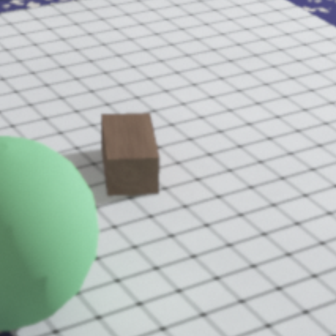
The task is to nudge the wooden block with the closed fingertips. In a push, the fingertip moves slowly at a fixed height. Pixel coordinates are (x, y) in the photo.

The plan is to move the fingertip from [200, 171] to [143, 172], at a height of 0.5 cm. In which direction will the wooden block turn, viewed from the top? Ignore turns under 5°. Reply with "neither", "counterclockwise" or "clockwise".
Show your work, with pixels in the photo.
In the photo, it goes mostly left.
The center of mass is at [129, 152]. Projected to the push's height, it's at [129, 159].
The push's line passes below the center of mass.
Pushing left, below the center of mass, turns it clockwise.
Answer: clockwise
